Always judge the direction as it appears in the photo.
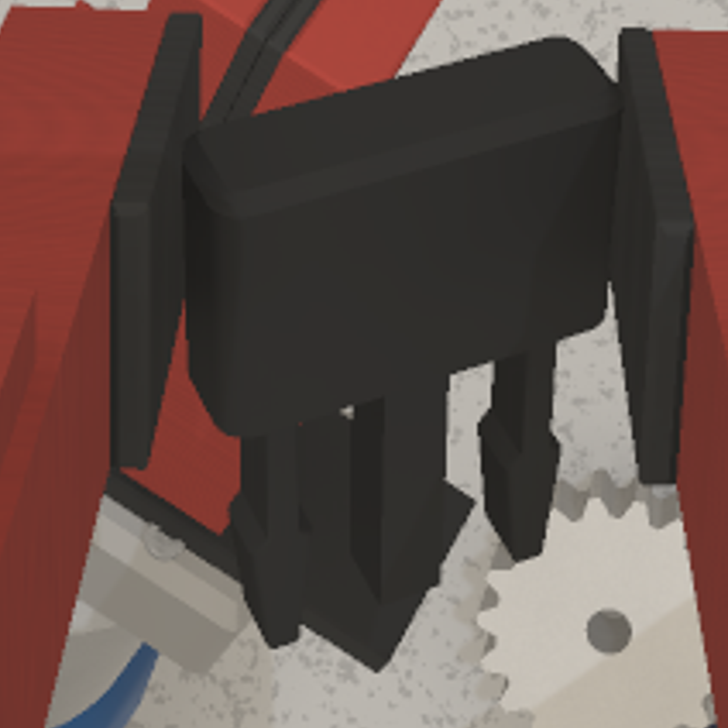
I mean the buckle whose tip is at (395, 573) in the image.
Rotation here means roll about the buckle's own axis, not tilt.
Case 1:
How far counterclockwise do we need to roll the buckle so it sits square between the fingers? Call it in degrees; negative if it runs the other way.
-25.7

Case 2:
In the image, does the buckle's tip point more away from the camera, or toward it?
Away
